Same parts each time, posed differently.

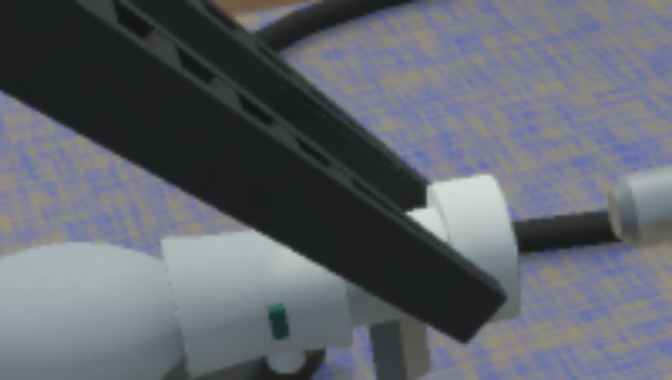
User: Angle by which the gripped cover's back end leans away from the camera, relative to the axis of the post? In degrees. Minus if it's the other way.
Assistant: 0
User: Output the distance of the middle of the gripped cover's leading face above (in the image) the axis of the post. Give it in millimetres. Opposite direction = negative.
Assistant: -1.4
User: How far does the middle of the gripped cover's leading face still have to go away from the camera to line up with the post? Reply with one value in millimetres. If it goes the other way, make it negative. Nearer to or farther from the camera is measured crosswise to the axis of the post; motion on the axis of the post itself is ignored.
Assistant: -0.2
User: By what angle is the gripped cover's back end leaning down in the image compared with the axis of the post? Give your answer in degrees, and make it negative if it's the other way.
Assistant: 0
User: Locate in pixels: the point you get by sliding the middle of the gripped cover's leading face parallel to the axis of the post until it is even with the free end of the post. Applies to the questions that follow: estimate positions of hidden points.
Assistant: [615, 224]

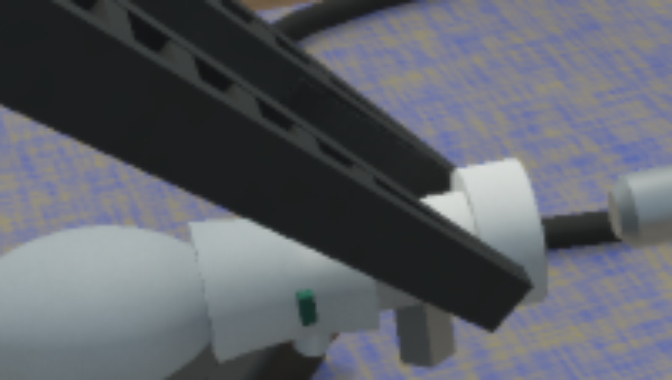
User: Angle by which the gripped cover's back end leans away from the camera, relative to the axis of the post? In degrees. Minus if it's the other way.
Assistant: 0
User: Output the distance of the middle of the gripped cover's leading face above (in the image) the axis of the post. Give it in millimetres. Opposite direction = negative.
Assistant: 0.0
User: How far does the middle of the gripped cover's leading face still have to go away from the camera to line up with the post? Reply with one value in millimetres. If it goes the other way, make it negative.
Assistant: 0.0
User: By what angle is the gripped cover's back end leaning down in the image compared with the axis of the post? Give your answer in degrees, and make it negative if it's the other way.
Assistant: 0
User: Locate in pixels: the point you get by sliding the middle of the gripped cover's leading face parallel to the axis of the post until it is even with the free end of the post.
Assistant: [614, 214]

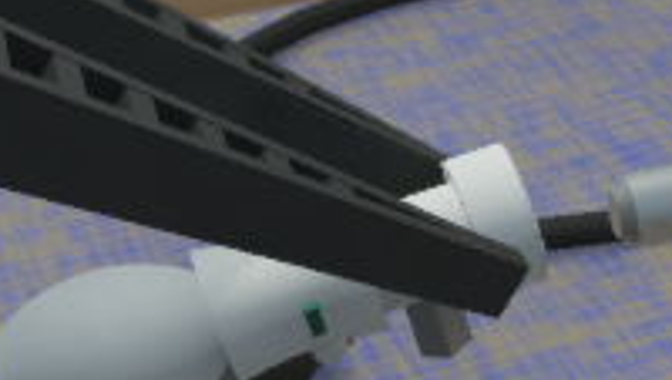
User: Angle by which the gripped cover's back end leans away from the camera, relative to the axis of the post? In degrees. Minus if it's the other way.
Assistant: 4
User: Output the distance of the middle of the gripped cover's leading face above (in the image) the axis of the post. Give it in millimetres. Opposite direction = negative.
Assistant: 2.7
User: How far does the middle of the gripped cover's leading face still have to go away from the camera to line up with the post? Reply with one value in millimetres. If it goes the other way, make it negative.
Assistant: -4.0
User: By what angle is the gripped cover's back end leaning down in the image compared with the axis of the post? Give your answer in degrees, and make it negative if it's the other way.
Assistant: 8
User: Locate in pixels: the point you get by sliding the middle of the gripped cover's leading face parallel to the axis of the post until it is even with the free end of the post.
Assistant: [604, 196]

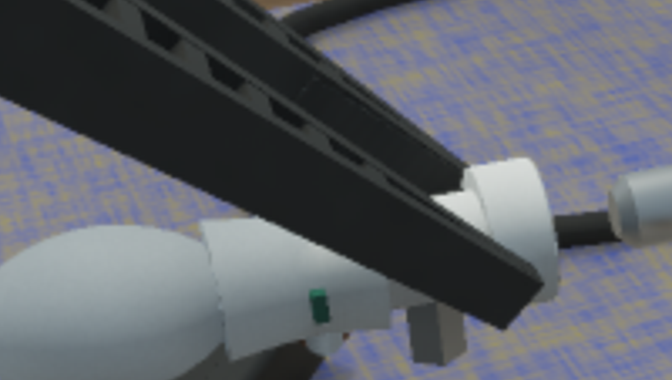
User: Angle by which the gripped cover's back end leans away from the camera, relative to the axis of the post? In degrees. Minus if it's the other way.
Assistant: 0
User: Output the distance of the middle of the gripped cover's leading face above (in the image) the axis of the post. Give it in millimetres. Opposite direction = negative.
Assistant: -0.1
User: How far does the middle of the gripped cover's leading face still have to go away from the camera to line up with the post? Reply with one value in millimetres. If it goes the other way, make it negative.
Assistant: 0.1
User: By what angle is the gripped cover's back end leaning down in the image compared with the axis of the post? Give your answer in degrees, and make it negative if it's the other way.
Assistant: 0
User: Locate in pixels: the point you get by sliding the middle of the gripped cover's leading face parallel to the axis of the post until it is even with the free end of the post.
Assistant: [614, 214]

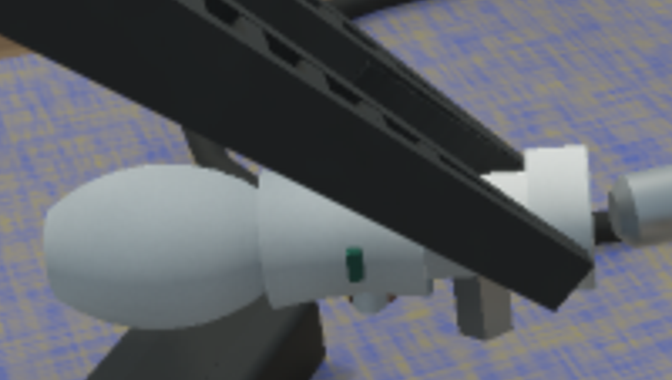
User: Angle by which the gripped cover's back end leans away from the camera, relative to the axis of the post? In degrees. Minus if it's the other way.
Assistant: 12
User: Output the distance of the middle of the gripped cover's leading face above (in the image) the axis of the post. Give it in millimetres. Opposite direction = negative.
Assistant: 0.1
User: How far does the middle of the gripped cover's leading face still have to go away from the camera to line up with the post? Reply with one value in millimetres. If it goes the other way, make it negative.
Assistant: 0.0
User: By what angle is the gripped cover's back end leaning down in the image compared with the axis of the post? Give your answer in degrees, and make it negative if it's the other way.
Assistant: -7
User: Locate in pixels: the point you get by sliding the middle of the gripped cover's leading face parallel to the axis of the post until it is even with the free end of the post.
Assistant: [613, 213]

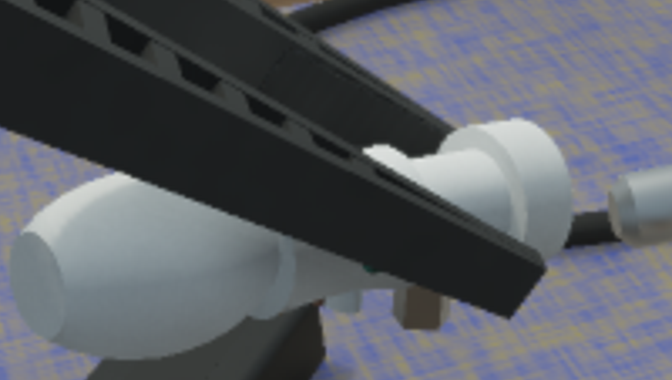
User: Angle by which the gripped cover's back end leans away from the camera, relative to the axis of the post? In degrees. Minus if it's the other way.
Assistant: -28
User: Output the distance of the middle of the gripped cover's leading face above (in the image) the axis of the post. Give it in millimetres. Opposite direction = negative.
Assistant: 5.2
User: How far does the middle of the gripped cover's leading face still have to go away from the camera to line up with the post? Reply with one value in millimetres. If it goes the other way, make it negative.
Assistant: -1.1
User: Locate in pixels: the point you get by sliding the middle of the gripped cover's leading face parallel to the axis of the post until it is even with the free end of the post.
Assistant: [604, 177]

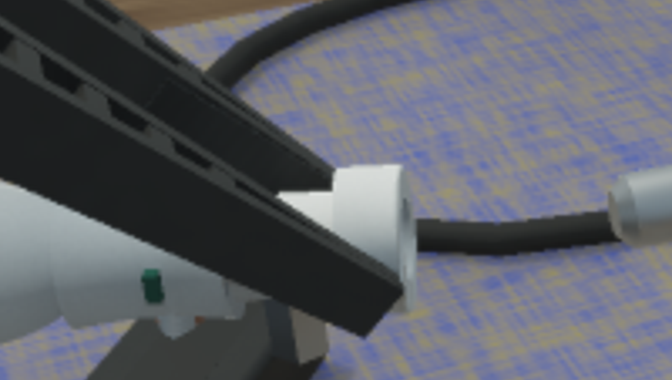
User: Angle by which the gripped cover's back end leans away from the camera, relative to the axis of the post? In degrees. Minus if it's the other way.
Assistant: 13
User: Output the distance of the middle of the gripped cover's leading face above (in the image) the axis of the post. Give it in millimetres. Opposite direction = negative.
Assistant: 1.9
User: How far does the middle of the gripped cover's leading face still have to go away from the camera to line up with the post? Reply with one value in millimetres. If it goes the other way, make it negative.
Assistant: 0.6
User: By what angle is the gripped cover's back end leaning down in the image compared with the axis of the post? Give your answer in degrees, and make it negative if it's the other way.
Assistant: -8
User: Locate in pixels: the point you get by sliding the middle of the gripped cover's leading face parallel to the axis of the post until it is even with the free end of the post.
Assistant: [612, 200]

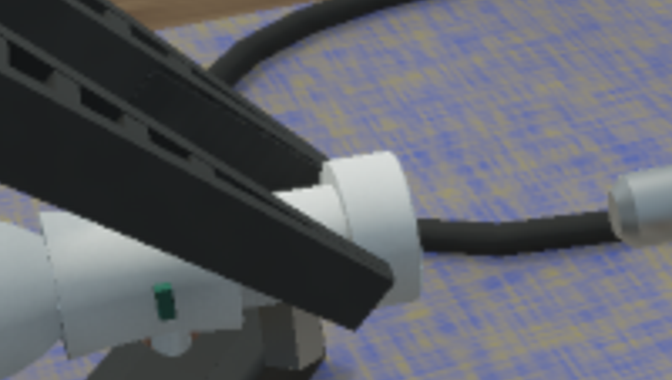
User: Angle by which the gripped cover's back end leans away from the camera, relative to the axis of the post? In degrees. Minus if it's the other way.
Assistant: -3
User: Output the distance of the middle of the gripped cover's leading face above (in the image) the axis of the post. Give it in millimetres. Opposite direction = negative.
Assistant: 3.6
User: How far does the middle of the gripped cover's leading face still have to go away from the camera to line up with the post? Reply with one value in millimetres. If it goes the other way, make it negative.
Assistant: 6.1
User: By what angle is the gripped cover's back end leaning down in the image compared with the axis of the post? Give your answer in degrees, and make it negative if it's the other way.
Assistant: -1
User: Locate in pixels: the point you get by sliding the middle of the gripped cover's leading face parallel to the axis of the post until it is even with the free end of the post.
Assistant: [618, 186]
